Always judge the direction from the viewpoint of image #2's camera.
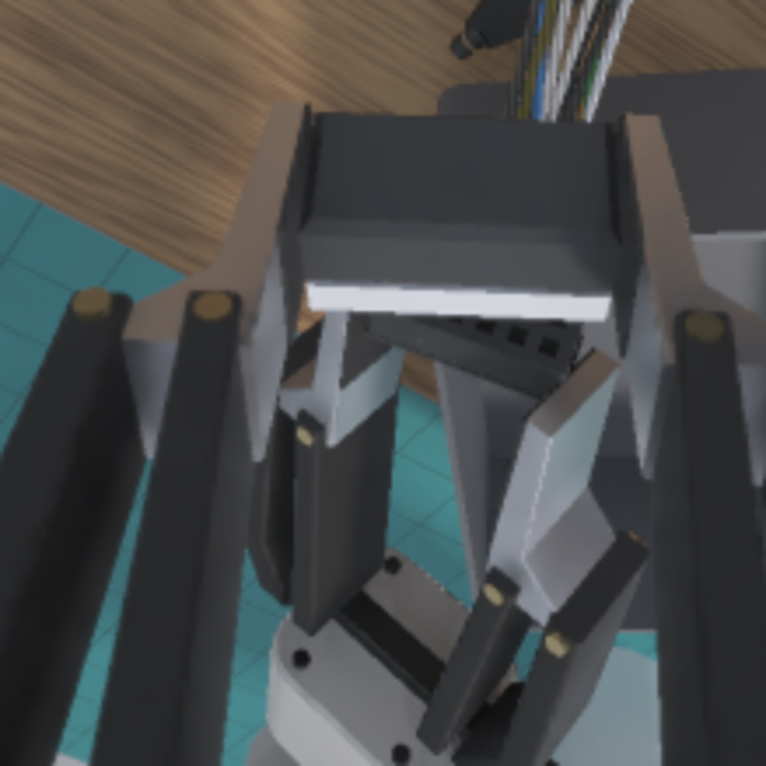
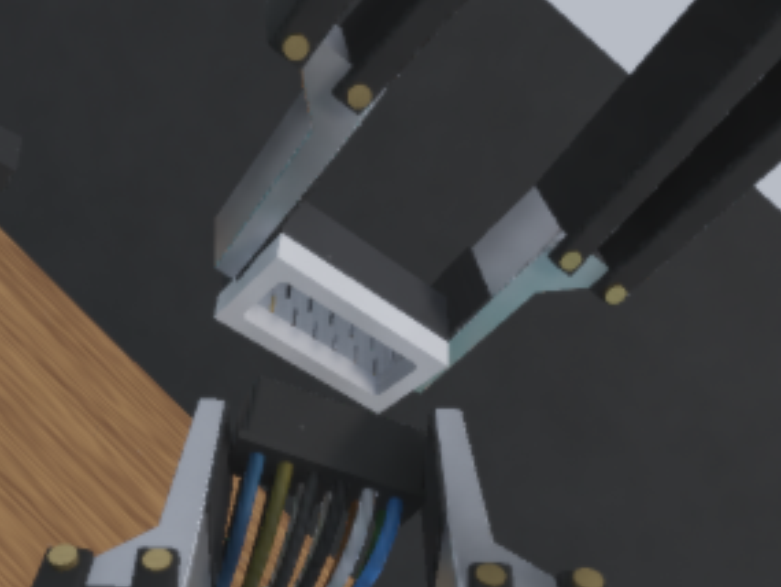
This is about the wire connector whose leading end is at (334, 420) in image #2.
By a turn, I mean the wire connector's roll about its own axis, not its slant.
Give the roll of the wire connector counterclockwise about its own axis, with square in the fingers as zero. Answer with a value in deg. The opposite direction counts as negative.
-19
